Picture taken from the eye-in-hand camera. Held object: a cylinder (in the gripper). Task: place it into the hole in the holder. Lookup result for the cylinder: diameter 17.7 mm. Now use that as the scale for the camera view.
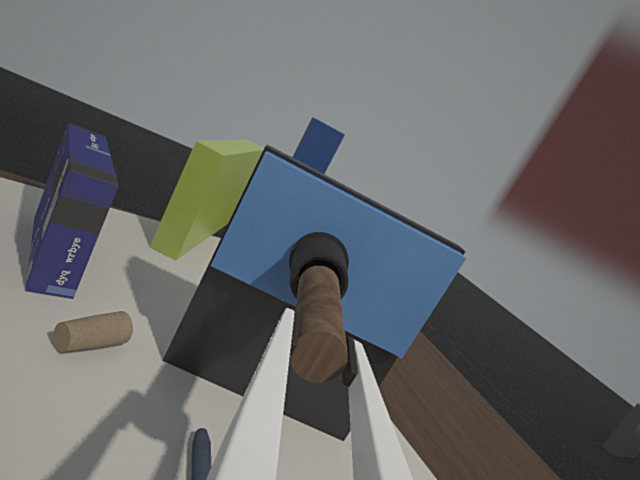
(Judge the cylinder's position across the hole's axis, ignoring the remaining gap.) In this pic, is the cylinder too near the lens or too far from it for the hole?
Too far
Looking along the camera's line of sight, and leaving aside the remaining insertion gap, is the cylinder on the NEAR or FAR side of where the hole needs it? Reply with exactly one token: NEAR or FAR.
FAR
